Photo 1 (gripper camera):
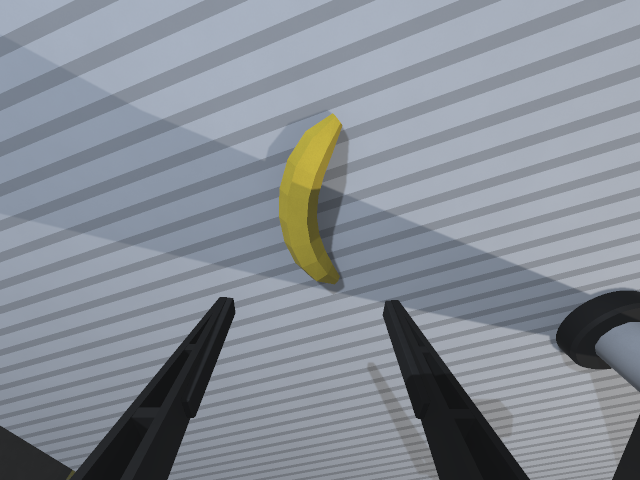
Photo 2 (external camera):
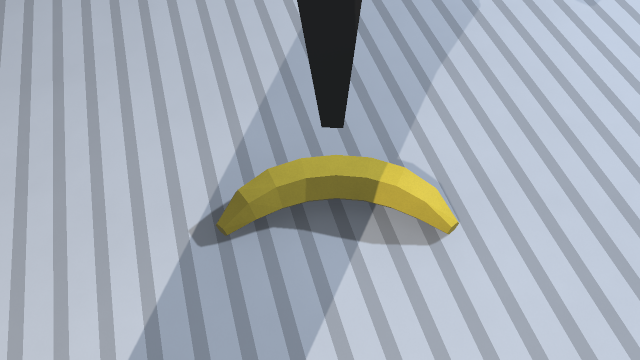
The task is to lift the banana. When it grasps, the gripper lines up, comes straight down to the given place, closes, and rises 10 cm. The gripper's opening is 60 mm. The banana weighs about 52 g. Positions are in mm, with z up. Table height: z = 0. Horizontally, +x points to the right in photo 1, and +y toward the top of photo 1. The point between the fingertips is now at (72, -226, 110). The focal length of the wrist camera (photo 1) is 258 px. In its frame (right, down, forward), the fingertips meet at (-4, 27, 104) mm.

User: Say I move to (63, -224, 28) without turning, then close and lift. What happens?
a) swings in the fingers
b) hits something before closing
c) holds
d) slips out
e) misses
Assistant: e

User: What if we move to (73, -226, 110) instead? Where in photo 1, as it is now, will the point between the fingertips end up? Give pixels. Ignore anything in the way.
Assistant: (311, 306)

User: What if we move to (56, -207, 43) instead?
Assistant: (283, 206)

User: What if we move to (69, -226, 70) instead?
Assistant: (305, 254)

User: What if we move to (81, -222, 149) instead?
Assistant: (340, 396)

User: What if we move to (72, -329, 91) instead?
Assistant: (313, 407)

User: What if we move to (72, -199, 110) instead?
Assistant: (308, 250)

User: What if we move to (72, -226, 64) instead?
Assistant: (311, 249)

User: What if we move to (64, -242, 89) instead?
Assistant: (295, 301)
